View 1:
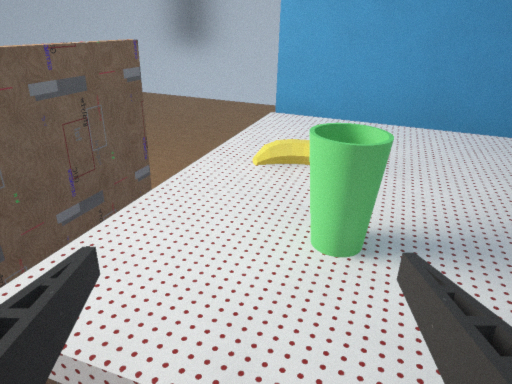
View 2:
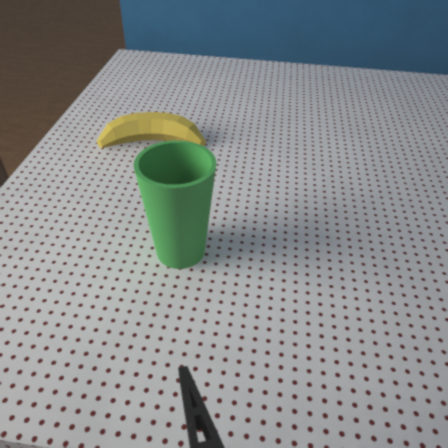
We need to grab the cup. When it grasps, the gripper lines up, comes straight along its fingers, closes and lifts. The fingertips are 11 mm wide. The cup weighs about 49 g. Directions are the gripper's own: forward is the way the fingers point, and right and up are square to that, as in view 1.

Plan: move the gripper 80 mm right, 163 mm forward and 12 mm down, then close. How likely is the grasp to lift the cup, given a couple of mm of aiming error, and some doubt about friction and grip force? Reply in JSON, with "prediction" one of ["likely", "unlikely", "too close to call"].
{"prediction": "likely"}

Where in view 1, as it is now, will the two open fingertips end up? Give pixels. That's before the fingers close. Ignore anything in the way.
(289, 148) and (425, 151)

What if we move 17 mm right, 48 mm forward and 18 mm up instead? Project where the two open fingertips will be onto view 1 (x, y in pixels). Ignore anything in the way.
(173, 163) and (407, 169)

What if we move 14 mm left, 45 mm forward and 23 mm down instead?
(111, 244) and (328, 249)

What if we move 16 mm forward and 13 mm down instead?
(118, 263) and (378, 268)

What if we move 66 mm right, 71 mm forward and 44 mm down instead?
(275, 253) and (456, 257)

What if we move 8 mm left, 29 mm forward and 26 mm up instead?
(94, 158) and (363, 164)

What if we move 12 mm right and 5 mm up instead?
(132, 248) and (437, 254)
